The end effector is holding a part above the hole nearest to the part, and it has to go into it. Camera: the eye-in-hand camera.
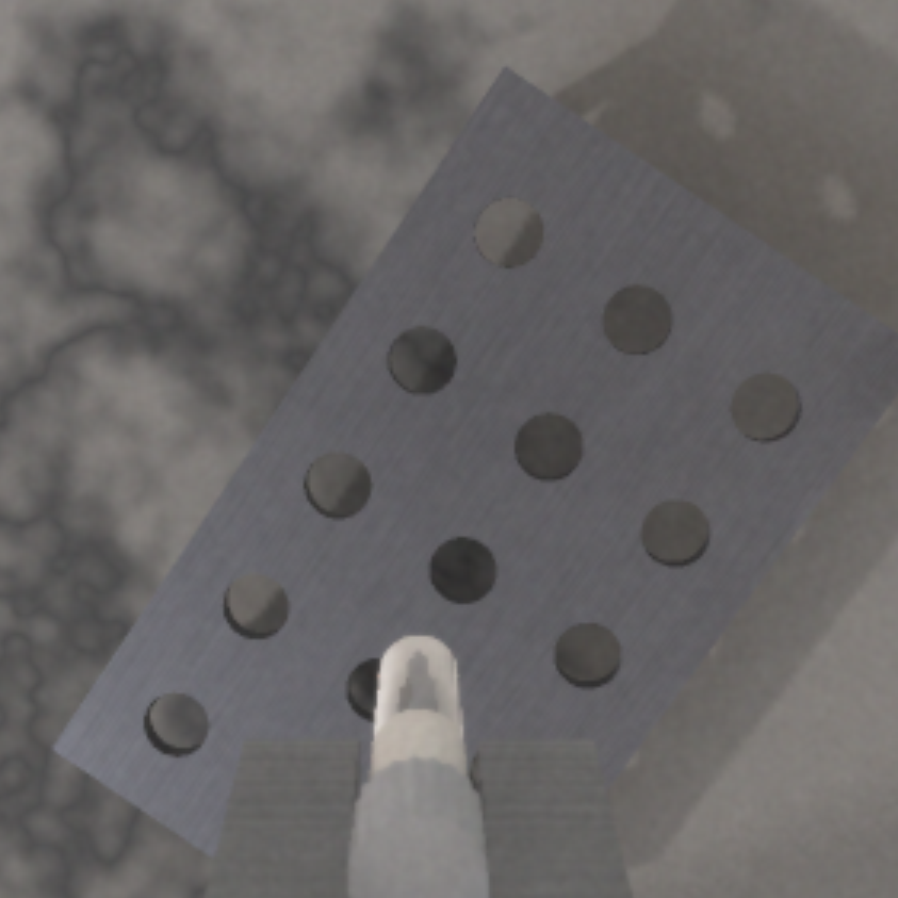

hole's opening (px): (462, 570)
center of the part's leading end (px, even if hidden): (418, 670)
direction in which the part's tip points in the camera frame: [0.00, -0.11, 0.99]
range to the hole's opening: 22.6 cm
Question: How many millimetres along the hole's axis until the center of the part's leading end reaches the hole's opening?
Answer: Can't tell exactly from nearly end-on: about 25 to 49 mm. A look from the side would settle it.
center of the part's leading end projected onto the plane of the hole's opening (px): (443, 585)
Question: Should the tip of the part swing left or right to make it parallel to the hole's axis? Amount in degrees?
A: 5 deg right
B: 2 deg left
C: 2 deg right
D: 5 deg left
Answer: A
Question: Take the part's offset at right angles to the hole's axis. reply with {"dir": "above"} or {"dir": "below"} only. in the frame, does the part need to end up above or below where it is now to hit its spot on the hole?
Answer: {"dir": "above"}
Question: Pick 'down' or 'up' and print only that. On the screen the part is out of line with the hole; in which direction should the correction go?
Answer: up
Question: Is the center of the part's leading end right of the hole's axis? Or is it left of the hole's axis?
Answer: left
